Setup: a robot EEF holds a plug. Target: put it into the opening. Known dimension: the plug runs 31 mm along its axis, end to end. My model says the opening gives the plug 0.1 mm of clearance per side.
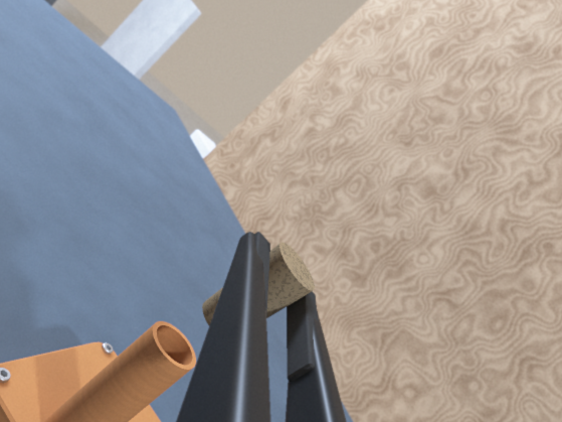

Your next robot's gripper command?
Tilt the plug's tail end 5° up in the image and 4° away from the camera, pivoting on its tip. Move the plug 3.0 mm up in the image and 7.7 mm away from the camera. Then slide it straight in.

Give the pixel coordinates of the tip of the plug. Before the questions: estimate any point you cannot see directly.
[218, 320]

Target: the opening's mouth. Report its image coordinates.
[174, 344]

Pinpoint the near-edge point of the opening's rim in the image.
[165, 352]

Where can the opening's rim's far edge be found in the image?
[183, 337]

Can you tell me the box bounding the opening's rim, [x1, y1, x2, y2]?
[156, 325, 192, 364]

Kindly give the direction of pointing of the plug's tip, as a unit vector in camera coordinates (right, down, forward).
[-0.78, 0.54, 0.31]

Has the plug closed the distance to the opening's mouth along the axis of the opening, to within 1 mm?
no

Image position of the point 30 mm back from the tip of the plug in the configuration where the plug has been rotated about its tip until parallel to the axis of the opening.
[289, 259]

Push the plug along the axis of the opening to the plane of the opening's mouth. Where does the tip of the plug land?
[172, 359]
